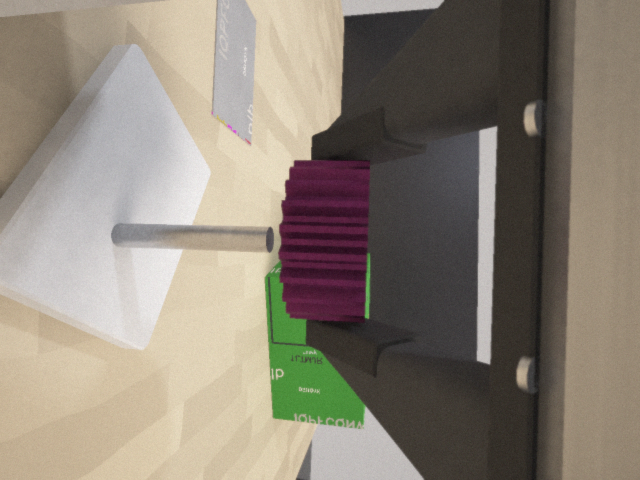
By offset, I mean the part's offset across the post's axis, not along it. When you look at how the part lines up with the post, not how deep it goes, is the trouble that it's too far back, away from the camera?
No
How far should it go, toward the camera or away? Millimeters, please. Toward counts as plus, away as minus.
-2.1 mm
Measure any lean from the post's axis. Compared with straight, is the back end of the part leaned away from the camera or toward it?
Away from the camera
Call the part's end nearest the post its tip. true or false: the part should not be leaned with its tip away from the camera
false
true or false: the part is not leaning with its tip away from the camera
true
